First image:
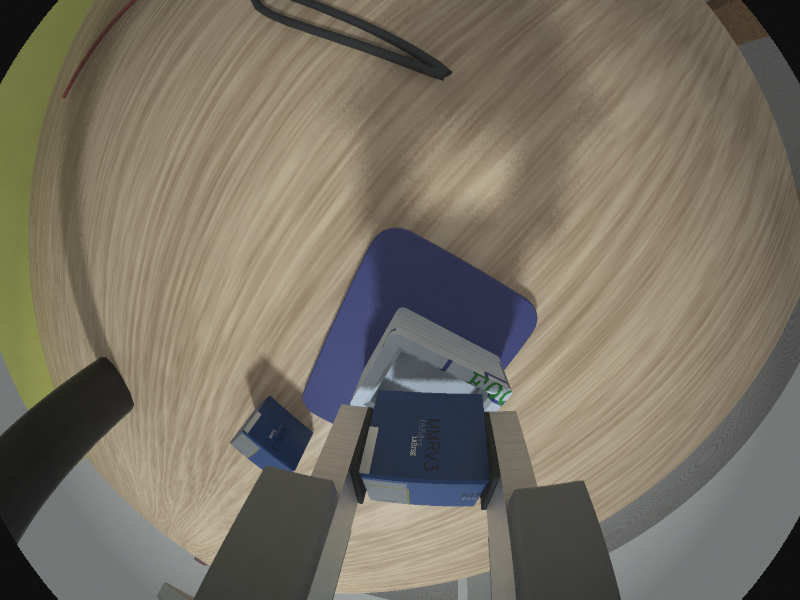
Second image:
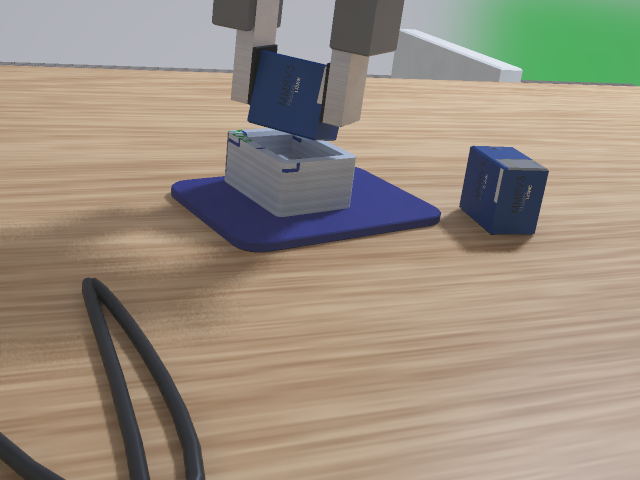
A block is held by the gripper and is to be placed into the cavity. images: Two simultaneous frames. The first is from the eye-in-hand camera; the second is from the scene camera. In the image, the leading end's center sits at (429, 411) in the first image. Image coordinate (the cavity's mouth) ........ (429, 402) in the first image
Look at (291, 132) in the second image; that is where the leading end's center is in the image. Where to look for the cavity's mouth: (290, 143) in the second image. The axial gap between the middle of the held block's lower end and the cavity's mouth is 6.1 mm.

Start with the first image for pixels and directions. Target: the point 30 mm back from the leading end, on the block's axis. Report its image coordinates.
(423, 480)
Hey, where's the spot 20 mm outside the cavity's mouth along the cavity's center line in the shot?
(428, 436)
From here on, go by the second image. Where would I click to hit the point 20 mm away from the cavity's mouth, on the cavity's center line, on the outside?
(294, 104)
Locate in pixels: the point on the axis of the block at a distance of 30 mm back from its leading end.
(304, 72)
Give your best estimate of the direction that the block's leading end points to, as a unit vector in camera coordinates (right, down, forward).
[-0.22, 0.95, 0.20]
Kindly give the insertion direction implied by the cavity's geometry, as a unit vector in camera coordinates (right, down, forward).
[-0.11, 0.92, 0.38]
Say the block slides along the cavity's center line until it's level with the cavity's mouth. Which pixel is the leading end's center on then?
(290, 143)
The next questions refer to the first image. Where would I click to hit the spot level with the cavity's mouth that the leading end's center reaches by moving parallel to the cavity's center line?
(429, 401)
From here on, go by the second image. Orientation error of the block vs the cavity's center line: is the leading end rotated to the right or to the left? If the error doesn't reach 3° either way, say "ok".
left
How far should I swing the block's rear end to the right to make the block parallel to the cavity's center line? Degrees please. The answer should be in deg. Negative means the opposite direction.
-7
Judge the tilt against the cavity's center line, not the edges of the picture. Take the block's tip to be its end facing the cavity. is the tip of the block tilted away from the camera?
no
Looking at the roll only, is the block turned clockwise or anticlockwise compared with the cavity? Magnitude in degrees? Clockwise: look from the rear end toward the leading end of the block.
anticlockwise, 29°
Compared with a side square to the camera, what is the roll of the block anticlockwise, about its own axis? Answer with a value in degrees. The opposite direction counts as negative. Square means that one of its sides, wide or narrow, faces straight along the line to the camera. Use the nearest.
-27
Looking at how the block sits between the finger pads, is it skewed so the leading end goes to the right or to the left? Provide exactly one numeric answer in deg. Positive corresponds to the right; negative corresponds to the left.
-1
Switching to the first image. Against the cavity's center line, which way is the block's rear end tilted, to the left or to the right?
left
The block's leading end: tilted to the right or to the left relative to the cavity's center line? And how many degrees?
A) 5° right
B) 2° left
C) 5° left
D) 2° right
D
